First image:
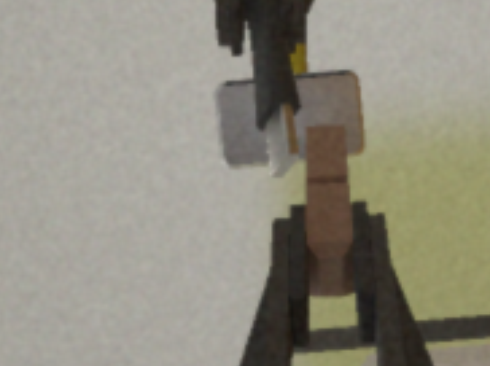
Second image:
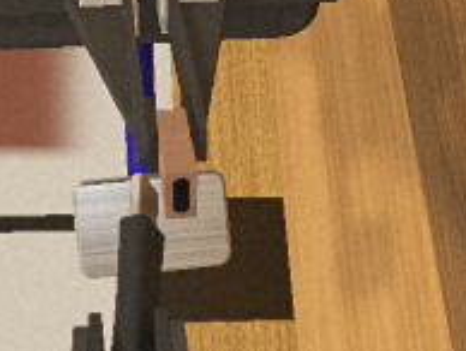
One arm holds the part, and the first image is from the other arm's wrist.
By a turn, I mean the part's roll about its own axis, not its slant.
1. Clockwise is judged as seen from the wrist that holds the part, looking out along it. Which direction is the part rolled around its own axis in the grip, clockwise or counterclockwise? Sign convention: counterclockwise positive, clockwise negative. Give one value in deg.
27.6
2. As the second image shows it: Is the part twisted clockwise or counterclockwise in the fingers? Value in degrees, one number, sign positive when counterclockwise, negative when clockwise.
27.6
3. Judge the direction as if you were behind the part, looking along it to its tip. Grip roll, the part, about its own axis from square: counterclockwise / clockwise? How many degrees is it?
Counterclockwise, 27.6 degrees
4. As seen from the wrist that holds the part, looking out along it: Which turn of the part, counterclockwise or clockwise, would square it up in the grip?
Clockwise
